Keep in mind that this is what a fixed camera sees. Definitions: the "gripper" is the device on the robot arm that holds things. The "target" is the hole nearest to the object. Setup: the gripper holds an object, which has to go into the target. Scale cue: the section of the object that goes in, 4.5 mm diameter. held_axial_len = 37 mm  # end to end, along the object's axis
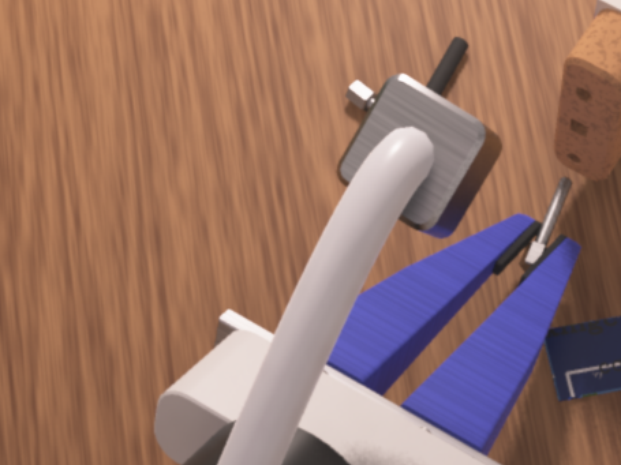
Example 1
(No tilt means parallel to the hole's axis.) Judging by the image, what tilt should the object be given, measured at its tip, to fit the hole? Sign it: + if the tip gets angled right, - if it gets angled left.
10°
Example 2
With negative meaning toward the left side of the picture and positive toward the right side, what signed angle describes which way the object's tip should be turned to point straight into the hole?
+10°
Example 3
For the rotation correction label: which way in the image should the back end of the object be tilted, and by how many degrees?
Left, 10°
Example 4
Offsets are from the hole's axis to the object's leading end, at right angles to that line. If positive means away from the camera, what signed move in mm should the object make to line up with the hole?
-6 mm
